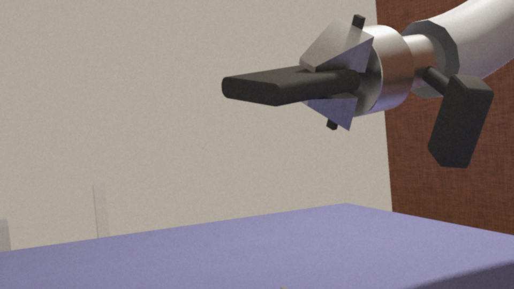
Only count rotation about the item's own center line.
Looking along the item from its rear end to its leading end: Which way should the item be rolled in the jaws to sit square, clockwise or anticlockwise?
Anticlockwise
